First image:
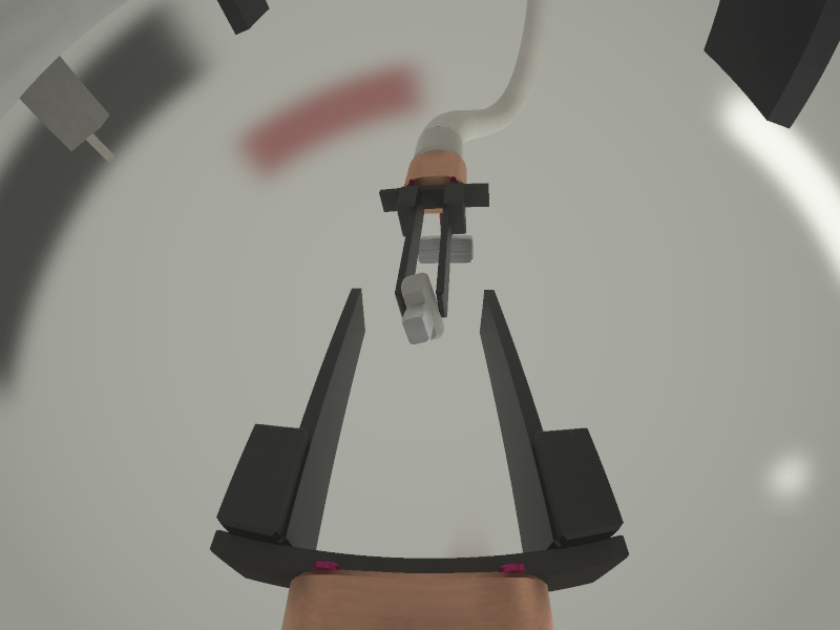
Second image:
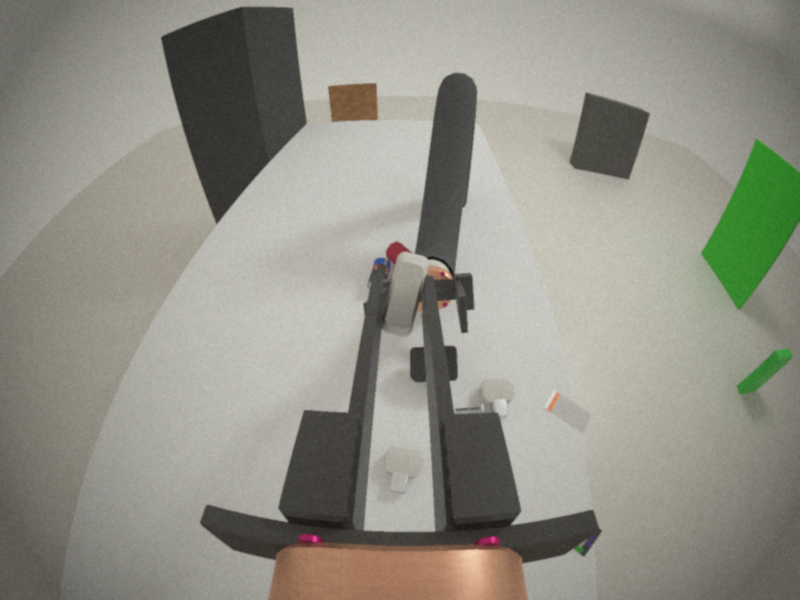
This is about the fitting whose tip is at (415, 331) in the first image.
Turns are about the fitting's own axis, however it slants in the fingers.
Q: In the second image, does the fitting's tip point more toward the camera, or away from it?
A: away
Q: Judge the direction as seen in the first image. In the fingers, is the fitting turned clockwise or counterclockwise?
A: counterclockwise
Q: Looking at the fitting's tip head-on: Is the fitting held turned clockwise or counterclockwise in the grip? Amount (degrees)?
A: counterclockwise, 13°
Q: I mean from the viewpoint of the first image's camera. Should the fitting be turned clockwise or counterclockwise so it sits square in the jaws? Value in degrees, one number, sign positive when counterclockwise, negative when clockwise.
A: -13
